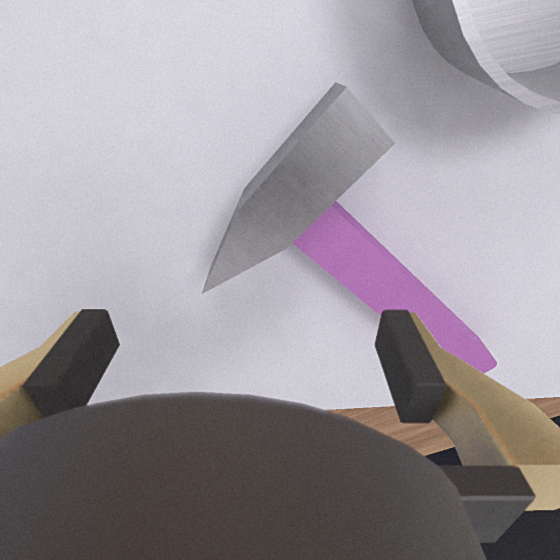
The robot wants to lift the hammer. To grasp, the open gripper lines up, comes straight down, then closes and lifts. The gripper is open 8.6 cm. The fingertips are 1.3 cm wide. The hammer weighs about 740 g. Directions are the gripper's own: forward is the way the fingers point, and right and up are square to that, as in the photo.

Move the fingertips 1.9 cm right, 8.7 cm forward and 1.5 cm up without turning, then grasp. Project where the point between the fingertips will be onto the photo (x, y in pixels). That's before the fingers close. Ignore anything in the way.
[294, 194]

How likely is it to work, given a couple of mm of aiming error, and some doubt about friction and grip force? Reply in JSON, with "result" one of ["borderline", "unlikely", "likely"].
{"result": "borderline"}

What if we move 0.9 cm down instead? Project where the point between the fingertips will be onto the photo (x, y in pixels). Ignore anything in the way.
[247, 347]

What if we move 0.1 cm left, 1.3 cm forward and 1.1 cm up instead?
[244, 279]

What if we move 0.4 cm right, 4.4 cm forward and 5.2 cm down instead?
[265, 346]

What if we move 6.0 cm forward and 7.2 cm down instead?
[260, 350]
